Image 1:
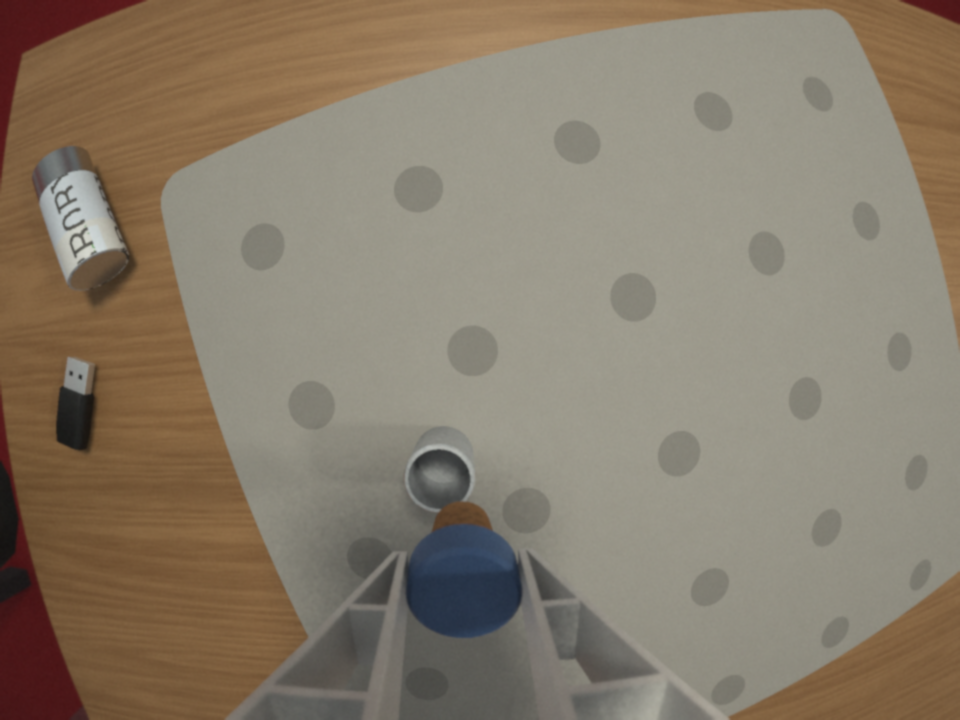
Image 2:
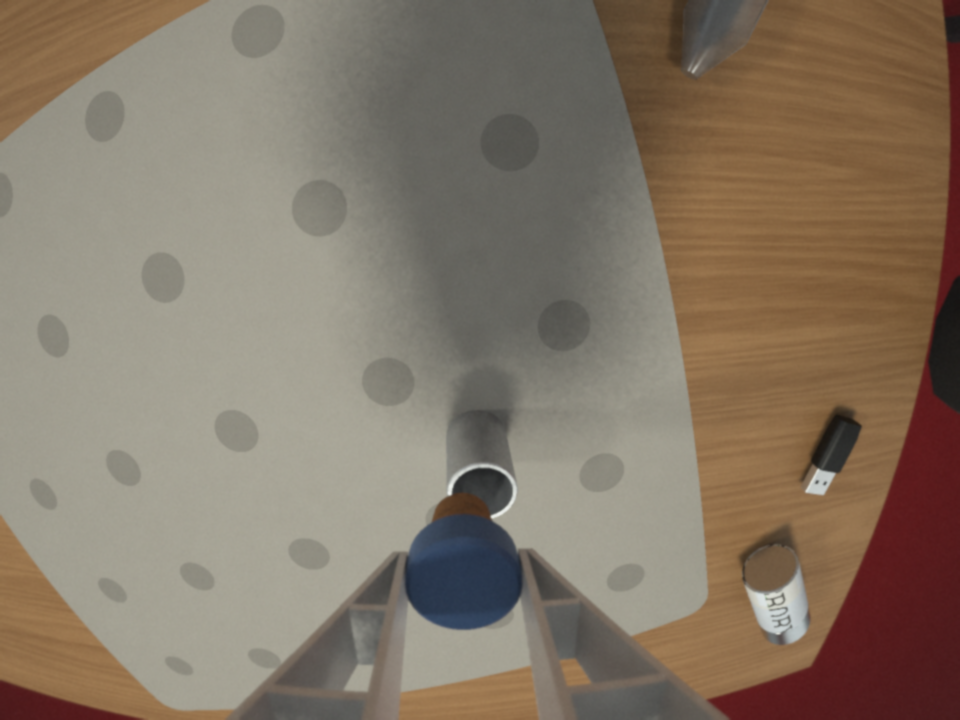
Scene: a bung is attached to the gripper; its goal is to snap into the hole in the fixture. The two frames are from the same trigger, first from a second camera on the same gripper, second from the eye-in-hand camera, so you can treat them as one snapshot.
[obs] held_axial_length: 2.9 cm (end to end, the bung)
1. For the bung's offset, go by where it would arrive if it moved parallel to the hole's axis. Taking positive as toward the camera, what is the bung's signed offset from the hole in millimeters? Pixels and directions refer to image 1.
-5.9 mm
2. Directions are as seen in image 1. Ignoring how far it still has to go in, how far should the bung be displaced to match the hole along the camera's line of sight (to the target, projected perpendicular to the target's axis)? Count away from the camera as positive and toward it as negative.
-5.9 mm
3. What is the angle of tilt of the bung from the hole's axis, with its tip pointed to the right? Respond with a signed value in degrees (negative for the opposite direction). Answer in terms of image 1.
-2
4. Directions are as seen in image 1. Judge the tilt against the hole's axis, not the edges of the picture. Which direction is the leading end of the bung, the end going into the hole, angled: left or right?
left
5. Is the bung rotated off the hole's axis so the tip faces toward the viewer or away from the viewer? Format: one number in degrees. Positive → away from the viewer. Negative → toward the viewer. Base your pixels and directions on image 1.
-10
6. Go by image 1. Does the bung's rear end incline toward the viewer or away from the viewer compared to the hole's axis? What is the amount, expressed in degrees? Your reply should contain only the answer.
Away, 10°
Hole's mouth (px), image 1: (439, 479)
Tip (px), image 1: (462, 525)
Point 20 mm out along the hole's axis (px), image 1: (435, 500)
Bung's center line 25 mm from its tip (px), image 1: (463, 586)
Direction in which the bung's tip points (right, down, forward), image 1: [-0.04, -0.20, 0.98]
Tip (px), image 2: (461, 517)
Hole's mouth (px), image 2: (482, 493)
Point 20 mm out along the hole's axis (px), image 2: (487, 539)
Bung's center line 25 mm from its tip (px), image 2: (463, 577)
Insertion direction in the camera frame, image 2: [-0.06, -0.36, 0.93]
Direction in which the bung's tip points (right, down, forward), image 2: [-0.04, -0.20, 0.98]
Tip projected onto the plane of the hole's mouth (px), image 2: (459, 473)
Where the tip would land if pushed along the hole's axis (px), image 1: (462, 502)
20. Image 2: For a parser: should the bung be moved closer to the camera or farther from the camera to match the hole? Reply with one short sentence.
It should be moved farther from the camera.
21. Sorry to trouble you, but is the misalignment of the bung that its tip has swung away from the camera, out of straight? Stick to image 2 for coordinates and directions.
Yes
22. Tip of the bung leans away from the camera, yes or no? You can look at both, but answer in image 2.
Yes
